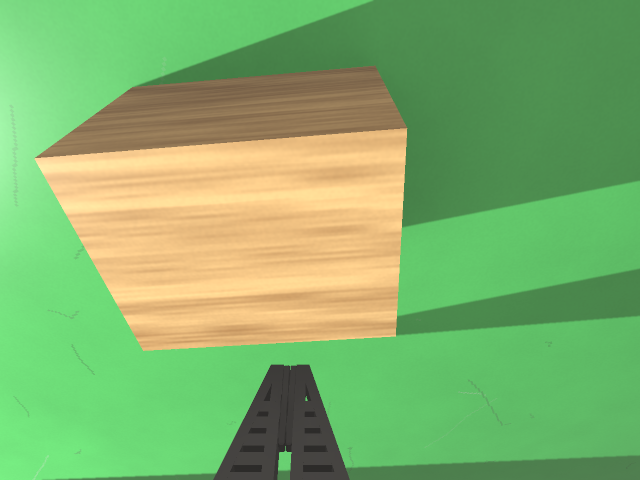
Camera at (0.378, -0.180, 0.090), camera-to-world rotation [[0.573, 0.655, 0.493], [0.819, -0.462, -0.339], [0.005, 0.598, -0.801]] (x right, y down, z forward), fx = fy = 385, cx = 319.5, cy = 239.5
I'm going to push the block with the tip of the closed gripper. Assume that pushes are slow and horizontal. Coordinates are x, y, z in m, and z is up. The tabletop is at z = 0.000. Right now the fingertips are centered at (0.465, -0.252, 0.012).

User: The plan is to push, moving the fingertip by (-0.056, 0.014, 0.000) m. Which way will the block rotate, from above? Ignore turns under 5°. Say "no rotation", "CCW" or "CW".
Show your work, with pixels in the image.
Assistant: The push goes from (290, 369) to (198, 240).
In the image, it goes mostly up.
The center of mass is at (259, 207). Projected to the push's height, it's at (263, 192).
The push's line passes left of the center of mass.
Pushing up, left of the center of mass, turns it clockwise.
Answer: CW
